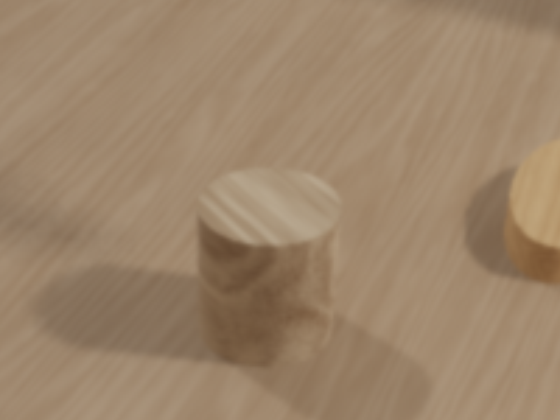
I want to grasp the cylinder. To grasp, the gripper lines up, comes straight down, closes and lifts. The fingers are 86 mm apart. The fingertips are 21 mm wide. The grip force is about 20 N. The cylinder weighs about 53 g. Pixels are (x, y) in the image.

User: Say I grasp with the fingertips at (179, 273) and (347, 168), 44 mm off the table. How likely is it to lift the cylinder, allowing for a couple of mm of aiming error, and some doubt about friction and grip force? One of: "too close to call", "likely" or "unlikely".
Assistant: likely
